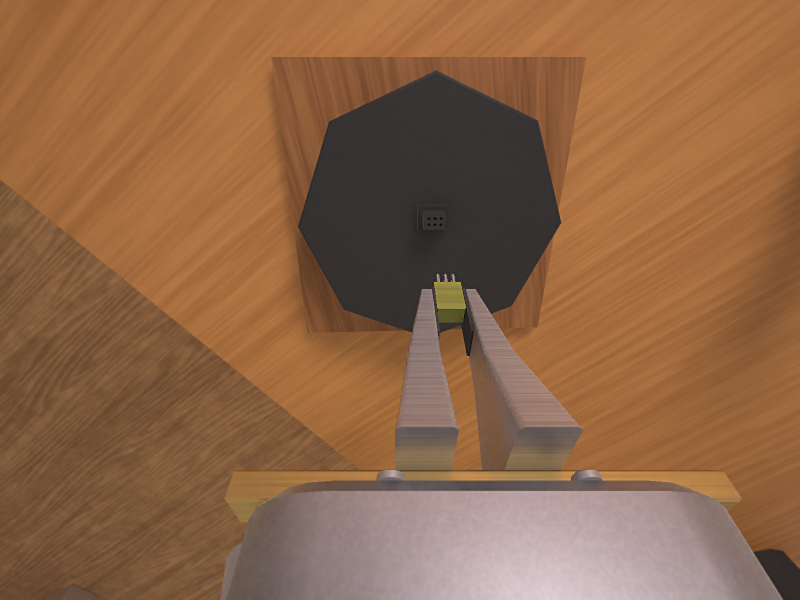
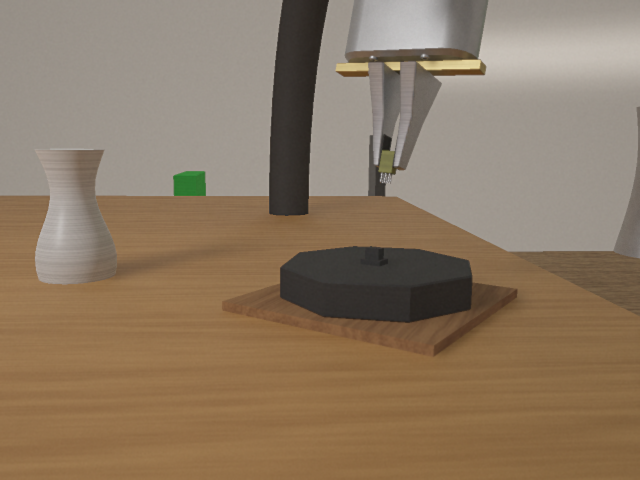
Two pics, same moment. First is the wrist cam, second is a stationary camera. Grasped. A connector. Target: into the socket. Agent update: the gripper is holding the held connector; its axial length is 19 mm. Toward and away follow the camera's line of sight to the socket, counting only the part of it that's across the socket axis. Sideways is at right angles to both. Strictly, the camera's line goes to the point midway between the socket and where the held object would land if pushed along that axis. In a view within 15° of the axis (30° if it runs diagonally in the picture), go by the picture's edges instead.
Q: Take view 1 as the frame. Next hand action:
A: Swing the connector's back end 8 degrees right and 11 degrees toward the camera, pivoting on its leading end. Move the connector 4.9 mm right and 8.4 mm toward the camera. Then slide it straight in.
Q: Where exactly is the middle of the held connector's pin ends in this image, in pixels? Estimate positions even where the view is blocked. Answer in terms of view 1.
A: (444, 278)
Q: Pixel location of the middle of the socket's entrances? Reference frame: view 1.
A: (434, 222)
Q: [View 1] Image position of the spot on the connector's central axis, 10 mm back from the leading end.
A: (447, 296)
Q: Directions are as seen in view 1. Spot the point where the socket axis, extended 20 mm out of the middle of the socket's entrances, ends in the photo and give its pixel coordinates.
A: (441, 235)
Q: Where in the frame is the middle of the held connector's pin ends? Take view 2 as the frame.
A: (385, 183)
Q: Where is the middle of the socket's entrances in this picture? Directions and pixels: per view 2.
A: (374, 247)
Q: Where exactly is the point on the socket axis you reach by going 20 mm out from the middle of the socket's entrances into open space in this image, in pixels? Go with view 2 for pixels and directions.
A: (375, 214)
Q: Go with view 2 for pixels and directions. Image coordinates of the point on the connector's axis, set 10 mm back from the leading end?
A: (388, 166)
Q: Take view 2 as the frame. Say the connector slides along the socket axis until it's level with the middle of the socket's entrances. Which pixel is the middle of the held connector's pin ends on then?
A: (383, 245)
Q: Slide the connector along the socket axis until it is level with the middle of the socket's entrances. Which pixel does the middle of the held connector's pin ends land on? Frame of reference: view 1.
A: (431, 244)
